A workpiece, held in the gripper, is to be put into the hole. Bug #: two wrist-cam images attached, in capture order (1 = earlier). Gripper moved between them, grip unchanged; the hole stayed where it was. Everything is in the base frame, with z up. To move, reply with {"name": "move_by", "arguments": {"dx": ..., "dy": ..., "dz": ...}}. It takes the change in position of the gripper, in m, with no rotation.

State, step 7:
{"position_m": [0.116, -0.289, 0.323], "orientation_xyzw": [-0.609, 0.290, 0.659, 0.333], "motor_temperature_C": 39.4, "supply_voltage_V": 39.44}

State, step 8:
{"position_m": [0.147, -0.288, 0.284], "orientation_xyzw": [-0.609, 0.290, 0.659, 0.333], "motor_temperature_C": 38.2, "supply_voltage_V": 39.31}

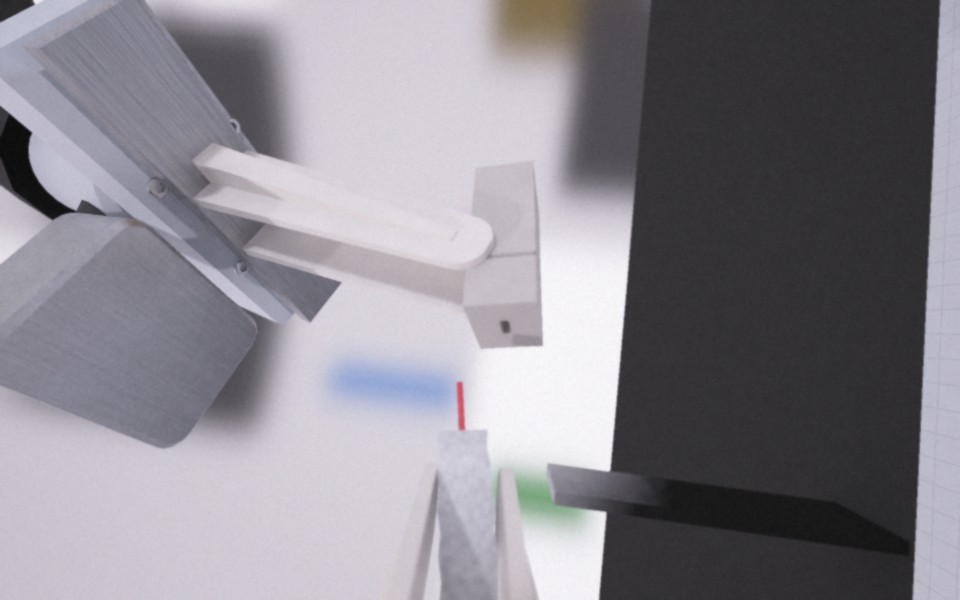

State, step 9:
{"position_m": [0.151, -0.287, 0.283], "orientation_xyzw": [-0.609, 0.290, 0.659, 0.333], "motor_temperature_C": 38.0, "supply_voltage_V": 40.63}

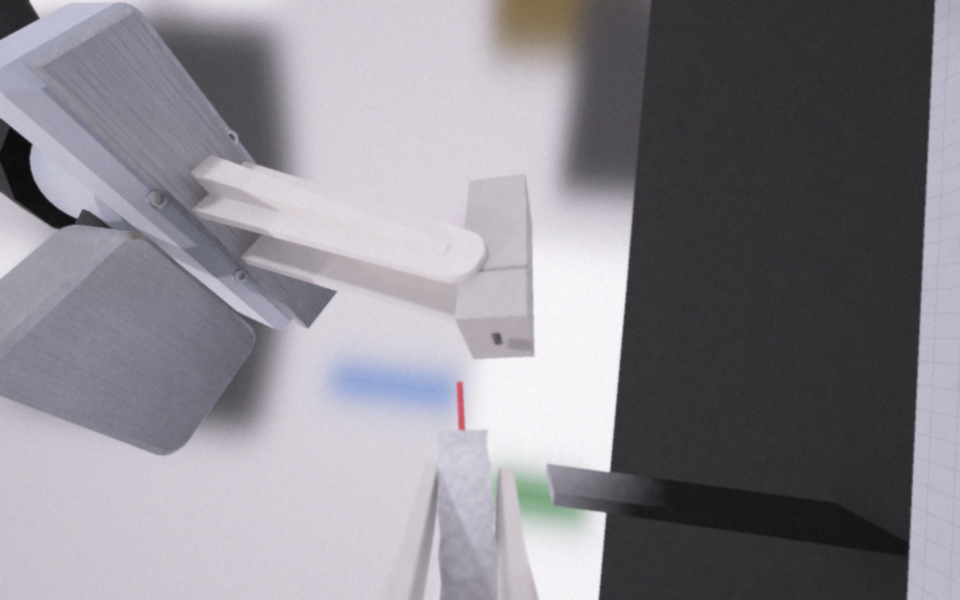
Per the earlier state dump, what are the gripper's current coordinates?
[0.151, -0.287, 0.283]

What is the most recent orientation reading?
[-0.609, 0.290, 0.659, 0.333]

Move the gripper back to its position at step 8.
{"name": "move_by", "arguments": {"dx": -0.004, "dy": -0.001, "dz": 0.001}}
